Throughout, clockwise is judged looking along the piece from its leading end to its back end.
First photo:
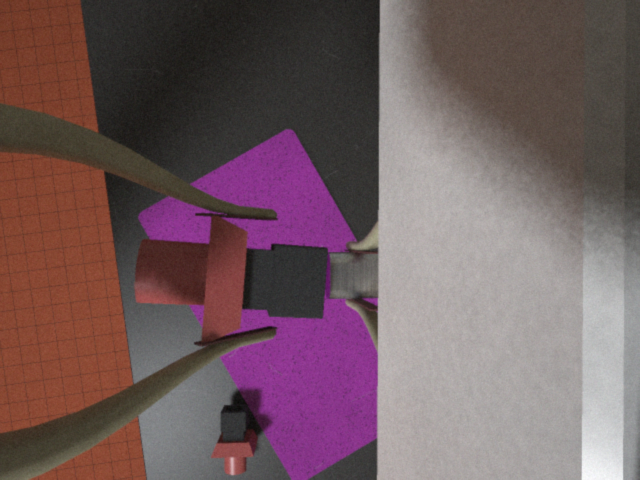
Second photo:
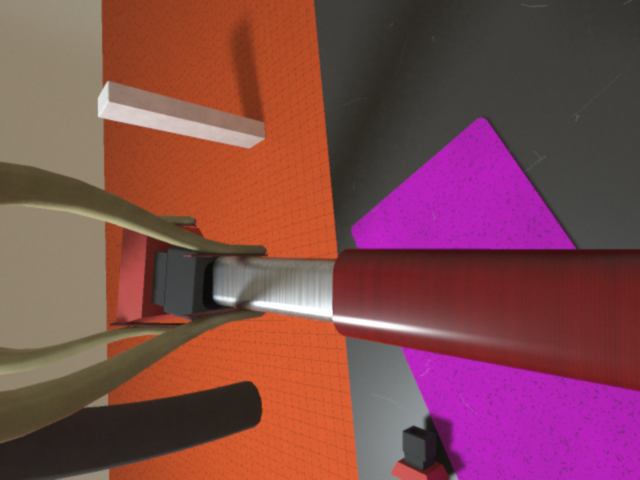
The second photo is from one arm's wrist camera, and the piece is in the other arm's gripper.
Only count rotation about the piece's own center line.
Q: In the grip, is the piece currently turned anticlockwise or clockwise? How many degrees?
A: 0°
